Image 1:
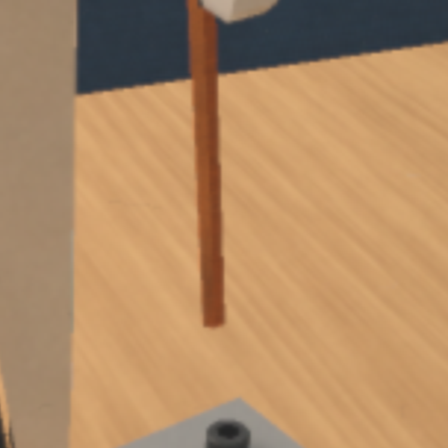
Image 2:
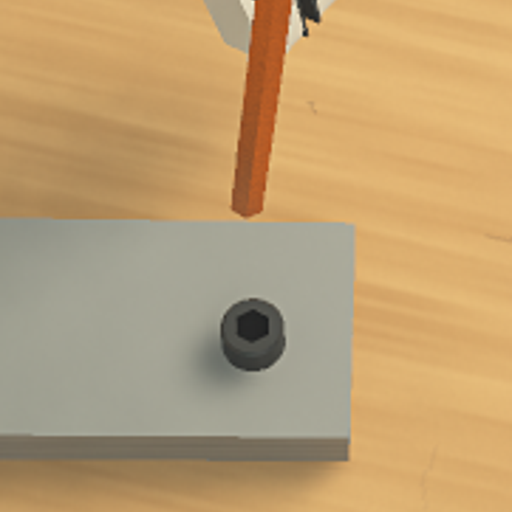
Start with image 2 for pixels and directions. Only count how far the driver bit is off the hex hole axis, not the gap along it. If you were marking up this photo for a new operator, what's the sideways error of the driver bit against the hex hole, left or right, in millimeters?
Right, 0.6 mm
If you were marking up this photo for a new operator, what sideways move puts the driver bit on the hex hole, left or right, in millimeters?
Left, 0.6 mm
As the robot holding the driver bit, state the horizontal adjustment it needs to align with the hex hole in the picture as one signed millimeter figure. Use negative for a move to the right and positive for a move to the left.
+0.6 mm
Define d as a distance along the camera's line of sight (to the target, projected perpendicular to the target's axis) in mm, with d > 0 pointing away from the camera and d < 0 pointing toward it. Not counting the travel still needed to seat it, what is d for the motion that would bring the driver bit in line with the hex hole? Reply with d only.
-4.3
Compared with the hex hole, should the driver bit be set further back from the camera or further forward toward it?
Further forward
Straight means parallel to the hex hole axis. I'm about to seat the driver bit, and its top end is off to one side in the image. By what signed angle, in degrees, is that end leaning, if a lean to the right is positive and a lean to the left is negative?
6°
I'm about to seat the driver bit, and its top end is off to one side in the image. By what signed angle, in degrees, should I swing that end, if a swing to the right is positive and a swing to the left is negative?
-6°
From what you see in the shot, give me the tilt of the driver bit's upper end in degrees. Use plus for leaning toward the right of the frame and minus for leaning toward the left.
6°
